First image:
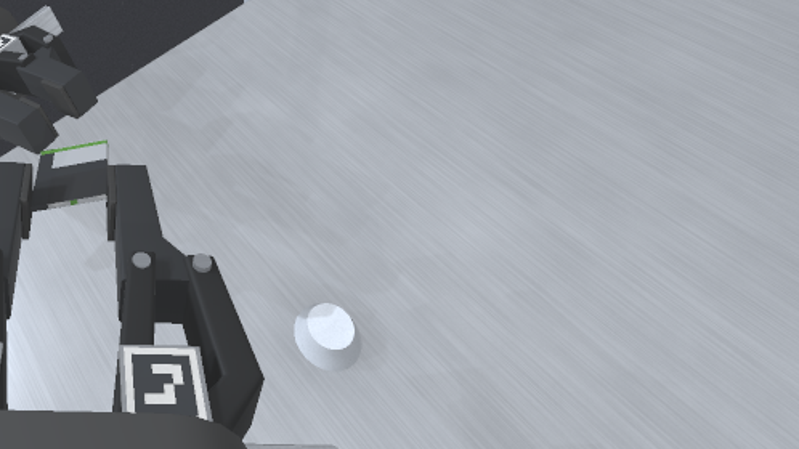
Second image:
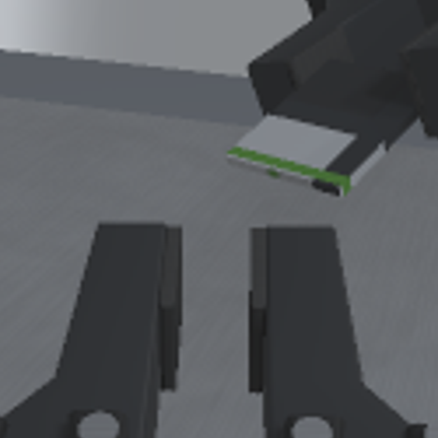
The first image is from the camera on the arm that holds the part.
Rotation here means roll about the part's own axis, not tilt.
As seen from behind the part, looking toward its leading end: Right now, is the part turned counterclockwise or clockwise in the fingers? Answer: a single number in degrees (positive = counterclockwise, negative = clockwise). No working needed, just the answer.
14
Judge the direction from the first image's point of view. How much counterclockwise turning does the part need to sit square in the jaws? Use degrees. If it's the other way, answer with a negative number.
-14
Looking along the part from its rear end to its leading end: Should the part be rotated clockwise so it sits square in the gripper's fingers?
Yes
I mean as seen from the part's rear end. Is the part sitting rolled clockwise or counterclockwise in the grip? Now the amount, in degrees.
14° counterclockwise
